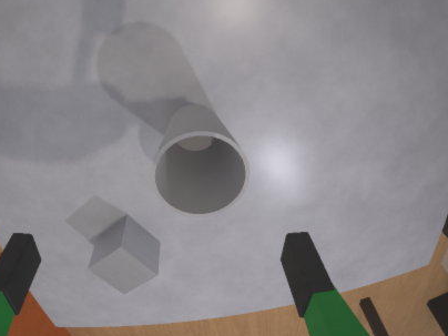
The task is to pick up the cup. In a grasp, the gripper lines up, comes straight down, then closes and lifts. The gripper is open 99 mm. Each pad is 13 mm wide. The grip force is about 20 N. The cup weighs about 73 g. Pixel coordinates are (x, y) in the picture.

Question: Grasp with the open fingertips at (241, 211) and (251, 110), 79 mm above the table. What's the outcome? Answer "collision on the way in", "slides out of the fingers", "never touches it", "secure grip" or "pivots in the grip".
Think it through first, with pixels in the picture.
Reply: Way in: clear.
The fingers overlap it by 23 mm from their tips.
They meet a corner or a slope.
That's too steep for friction to hold.
Answer: slides out of the fingers
